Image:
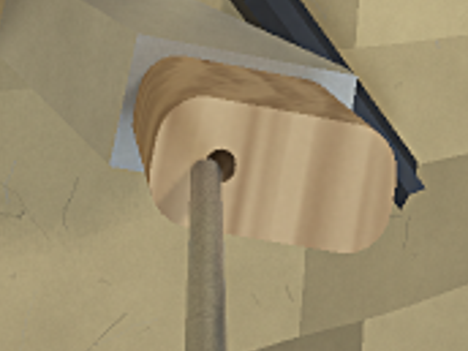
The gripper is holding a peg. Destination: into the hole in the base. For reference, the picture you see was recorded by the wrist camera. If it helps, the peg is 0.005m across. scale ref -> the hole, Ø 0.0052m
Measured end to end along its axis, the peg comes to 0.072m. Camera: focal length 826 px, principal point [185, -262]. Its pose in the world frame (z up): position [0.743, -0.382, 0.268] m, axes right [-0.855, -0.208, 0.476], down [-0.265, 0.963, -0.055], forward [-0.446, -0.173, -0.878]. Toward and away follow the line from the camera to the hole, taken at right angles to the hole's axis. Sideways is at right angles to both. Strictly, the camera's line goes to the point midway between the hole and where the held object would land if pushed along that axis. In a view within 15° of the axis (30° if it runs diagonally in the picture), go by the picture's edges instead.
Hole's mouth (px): [220, 165]
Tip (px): [206, 173]
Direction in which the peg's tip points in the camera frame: [0.03, 0.00, 1.00]
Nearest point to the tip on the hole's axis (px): [221, 167]
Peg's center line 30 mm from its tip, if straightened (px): [248, 262]
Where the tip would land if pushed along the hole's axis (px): [205, 172]
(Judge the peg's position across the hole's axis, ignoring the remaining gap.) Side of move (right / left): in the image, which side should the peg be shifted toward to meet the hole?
Right
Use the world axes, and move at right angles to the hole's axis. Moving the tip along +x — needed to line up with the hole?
No
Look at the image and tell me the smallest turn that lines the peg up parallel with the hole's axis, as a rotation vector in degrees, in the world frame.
[10, -8, -4]
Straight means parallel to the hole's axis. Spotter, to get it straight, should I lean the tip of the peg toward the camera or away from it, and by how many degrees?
Away from the camera, 3°
